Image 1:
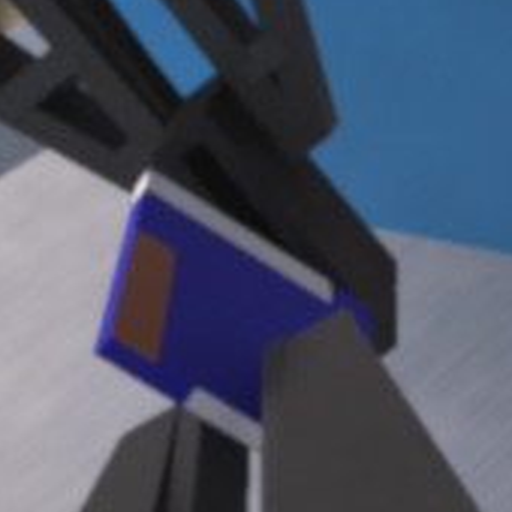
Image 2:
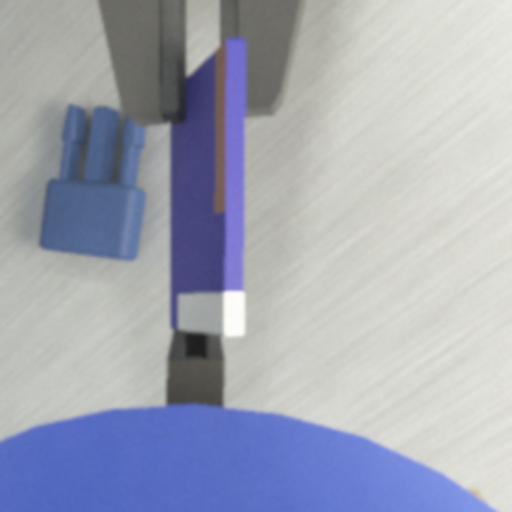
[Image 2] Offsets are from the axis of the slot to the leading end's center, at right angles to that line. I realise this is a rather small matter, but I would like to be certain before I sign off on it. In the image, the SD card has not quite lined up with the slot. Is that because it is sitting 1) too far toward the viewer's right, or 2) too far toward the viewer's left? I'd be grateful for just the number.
1

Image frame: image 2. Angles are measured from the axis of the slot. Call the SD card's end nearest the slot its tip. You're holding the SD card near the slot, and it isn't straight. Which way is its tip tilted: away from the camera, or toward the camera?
toward

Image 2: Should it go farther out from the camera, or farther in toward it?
Farther out from the camera, 2 mm.

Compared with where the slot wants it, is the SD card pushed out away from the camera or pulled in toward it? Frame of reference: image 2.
Pulled in

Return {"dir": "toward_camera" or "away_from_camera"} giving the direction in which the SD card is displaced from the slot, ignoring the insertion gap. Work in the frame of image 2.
{"dir": "toward_camera"}
